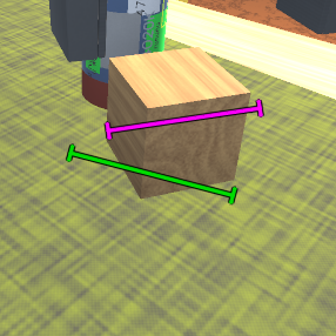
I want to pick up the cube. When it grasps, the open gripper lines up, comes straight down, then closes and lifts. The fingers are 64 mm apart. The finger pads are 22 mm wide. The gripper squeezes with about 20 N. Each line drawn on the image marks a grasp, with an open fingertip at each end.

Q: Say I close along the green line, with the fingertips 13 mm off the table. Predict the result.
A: It slips out as the fingers close.
